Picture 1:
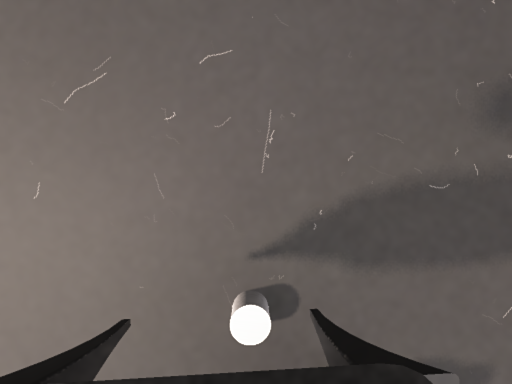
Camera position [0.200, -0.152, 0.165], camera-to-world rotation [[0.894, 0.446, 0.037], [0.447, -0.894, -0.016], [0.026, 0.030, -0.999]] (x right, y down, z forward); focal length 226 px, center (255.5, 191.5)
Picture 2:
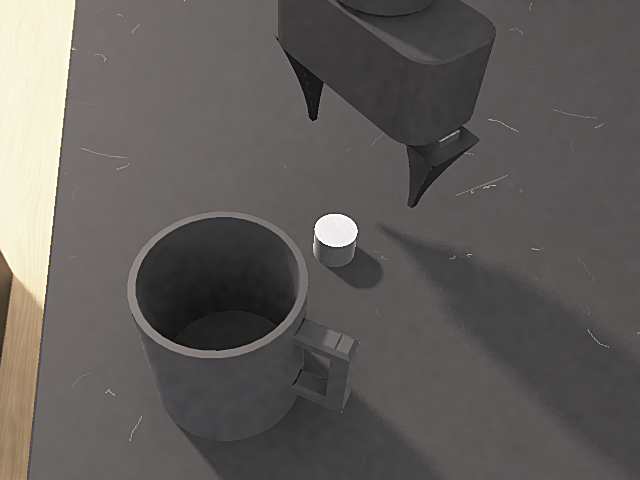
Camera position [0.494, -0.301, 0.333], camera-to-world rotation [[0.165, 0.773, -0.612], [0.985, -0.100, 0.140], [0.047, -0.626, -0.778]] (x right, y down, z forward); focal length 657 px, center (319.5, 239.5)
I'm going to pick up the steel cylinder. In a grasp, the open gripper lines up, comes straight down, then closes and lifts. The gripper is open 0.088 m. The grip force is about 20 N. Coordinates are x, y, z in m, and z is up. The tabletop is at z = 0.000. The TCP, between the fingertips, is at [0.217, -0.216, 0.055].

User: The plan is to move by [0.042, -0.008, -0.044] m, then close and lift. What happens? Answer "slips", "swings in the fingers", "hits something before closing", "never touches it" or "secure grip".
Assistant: secure grip

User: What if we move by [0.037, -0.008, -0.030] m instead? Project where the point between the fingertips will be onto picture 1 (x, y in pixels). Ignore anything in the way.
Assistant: [274, 326]

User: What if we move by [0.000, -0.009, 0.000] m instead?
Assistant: [212, 333]
